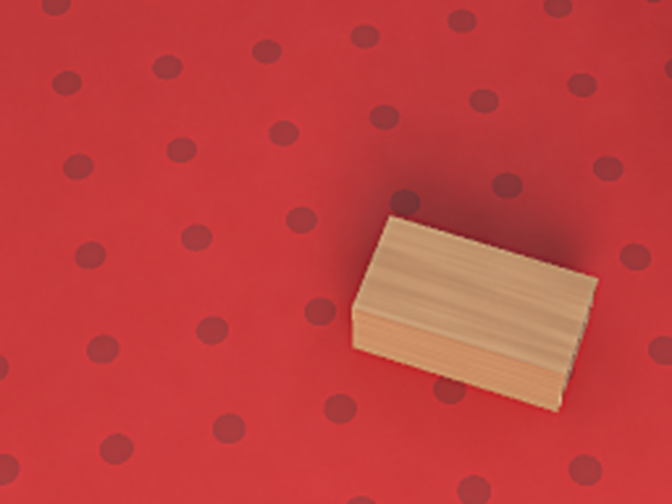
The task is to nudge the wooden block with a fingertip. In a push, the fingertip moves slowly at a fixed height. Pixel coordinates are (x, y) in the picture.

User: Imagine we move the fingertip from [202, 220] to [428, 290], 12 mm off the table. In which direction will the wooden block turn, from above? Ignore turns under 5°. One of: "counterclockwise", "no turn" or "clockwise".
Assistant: no turn
